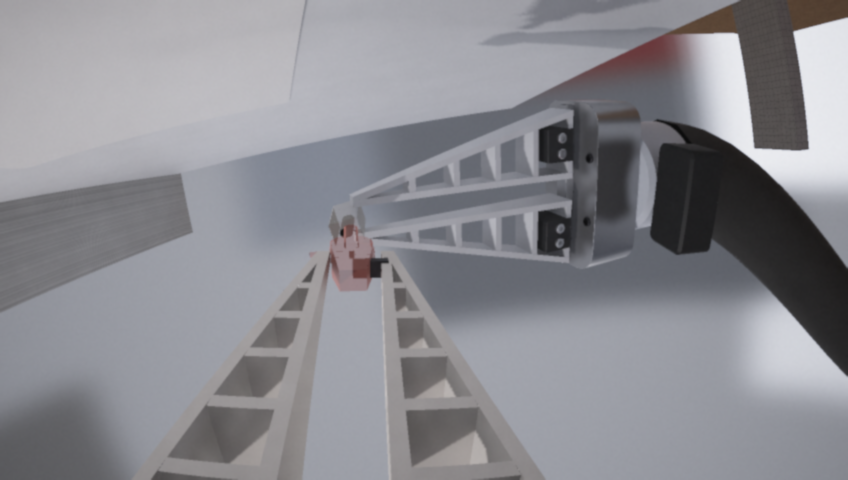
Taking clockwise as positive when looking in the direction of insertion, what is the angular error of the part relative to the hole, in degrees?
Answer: 17°
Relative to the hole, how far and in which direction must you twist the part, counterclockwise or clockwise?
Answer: Twist it 17° counterclockwise.
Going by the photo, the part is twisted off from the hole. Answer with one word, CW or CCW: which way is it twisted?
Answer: CW
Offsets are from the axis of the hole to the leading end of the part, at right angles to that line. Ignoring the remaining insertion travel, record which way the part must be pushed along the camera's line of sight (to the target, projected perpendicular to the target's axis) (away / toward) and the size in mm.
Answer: Away, 5 mm
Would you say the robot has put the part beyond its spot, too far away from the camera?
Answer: No
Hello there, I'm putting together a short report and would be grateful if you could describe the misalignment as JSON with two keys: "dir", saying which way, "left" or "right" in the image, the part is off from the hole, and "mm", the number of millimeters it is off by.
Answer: {"dir": "right", "mm": 2}
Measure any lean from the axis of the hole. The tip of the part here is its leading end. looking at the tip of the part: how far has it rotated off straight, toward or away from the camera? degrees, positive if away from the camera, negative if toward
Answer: +4°
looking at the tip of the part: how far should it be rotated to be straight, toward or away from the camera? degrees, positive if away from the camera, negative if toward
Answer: -4°
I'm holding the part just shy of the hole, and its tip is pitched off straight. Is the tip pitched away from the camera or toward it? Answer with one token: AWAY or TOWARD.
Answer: AWAY
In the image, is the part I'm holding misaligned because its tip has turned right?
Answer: No
